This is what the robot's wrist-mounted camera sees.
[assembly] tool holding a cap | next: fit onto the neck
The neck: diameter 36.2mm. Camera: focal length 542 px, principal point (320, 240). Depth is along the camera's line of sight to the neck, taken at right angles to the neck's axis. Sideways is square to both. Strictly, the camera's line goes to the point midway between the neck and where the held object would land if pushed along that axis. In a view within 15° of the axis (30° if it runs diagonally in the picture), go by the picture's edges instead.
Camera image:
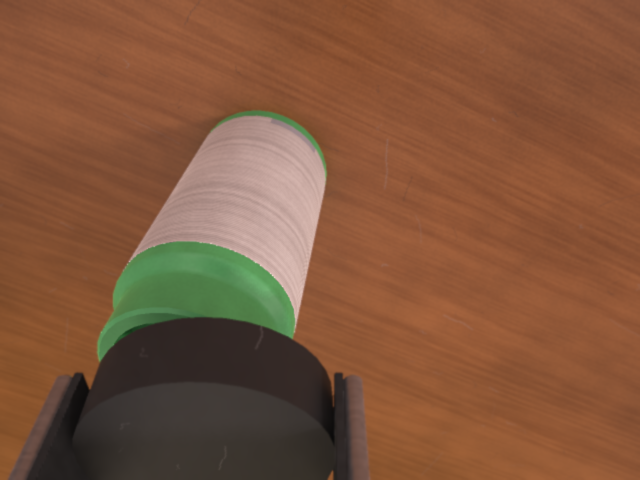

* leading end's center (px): (216, 395)
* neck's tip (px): (182, 373)
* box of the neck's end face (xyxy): [99, 313, 264, 423]
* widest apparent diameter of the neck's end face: 171 px
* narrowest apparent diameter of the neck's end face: 102 px
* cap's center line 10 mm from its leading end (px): (209, 446)
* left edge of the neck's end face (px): (99, 346)
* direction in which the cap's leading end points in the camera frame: [-0.02, -0.63, 0.77]
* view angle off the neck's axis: 55°
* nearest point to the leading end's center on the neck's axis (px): (165, 414)
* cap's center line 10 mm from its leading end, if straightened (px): (200, 444)
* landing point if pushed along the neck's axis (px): (230, 353)
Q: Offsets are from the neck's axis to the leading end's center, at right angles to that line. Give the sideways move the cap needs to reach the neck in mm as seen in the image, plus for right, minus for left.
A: -8 mm
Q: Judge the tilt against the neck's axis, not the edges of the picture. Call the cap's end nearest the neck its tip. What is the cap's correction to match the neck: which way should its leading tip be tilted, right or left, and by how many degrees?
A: Right, 8 degrees
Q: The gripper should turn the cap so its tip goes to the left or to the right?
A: So the tip goes to the right.
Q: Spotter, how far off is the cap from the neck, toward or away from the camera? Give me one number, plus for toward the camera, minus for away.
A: +11 mm
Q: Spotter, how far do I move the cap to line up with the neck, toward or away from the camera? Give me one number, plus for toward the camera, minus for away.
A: -11 mm
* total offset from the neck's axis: 1.3 cm
